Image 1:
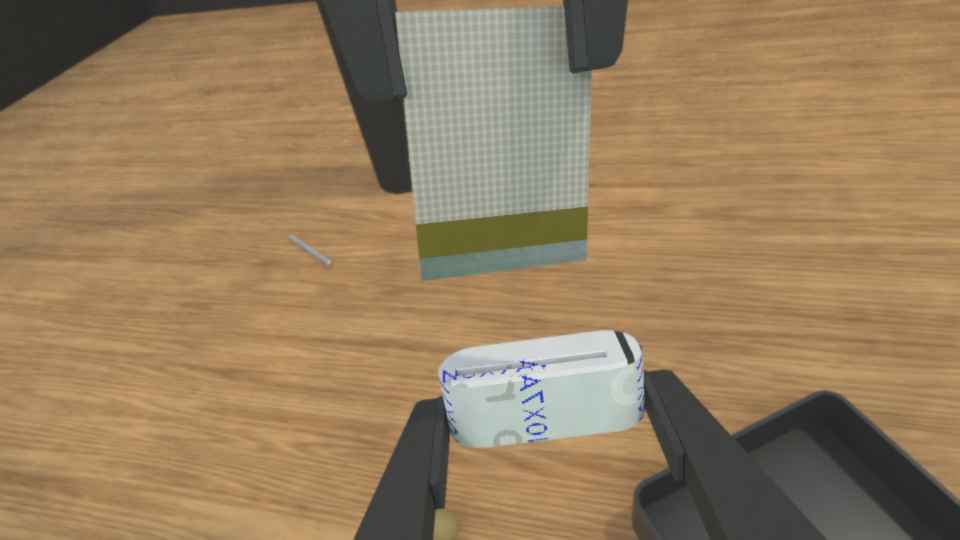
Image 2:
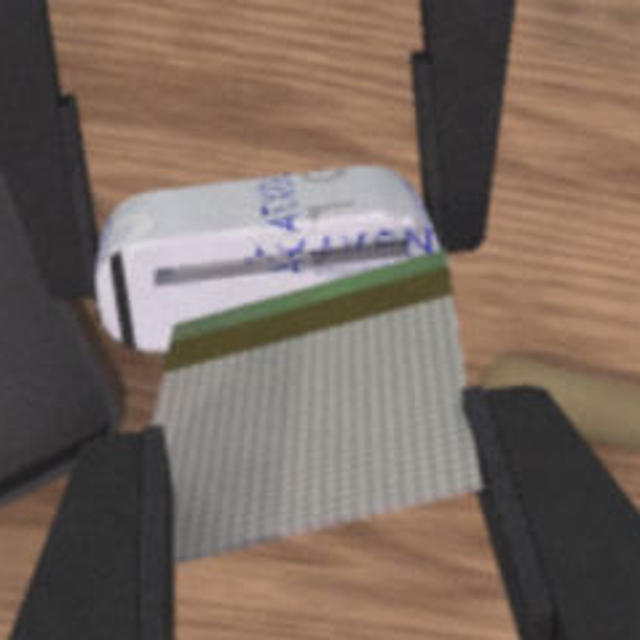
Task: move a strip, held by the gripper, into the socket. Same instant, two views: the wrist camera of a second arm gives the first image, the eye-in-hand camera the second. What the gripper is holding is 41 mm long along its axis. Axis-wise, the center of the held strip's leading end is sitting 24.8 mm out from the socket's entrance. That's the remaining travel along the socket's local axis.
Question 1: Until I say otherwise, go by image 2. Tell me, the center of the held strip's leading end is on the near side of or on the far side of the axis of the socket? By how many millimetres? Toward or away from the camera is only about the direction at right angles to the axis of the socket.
8 mm to the near side

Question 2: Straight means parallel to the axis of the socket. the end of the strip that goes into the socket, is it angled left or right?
right

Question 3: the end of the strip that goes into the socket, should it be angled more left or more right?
left

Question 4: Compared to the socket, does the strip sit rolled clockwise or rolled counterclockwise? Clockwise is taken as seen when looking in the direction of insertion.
counterclockwise

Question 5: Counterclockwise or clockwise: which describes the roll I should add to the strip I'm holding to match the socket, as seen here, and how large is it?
Clockwise, 12°.

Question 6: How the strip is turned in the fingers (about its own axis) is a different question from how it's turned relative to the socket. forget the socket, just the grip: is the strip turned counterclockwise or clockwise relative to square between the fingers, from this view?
counterclockwise

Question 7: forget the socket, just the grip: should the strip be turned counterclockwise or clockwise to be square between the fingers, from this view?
clockwise
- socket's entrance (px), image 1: (530, 362)
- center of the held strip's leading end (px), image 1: (505, 269)
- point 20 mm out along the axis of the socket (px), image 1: (518, 274)
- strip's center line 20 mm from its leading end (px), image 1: (502, 155)
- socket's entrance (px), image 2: (281, 264)
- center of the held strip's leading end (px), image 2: (308, 291)
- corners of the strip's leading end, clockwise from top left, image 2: (175, 323), (442, 249), (445, 258), (178, 332)
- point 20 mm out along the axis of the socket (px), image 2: (292, 342)
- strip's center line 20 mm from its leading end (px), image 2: (303, 390)
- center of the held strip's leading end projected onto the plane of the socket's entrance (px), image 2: (291, 199)
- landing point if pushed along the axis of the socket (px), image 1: (522, 387)

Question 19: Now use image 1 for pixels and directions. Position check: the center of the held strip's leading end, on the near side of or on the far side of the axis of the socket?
near side
